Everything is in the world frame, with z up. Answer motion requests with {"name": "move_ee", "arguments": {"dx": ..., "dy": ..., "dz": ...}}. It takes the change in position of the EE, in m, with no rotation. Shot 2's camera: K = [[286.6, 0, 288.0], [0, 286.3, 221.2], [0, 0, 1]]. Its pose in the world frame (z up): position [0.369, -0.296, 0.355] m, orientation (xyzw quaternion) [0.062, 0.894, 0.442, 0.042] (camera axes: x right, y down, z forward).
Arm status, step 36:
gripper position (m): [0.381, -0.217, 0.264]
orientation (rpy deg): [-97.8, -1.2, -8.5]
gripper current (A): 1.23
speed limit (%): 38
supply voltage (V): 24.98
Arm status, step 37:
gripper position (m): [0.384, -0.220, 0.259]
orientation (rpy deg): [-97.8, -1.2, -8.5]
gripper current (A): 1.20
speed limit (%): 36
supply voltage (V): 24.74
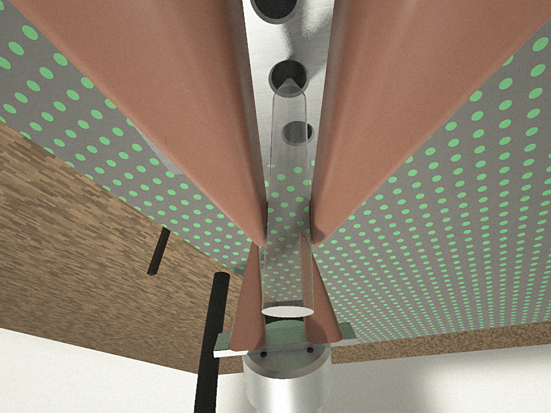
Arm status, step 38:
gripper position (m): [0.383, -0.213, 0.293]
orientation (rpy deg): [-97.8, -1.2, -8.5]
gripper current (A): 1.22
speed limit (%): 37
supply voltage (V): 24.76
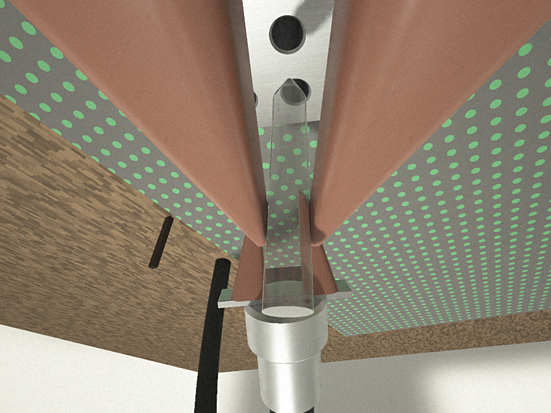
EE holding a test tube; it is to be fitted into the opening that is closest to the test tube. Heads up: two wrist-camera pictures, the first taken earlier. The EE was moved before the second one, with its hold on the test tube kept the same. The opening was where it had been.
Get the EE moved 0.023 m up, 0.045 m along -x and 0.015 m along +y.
{"name": "move_ee", "arguments": {"dx": -0.045, "dy": 0.015, "dz": 0.023}}

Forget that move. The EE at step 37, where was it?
[0.384, -0.220, 0.259]
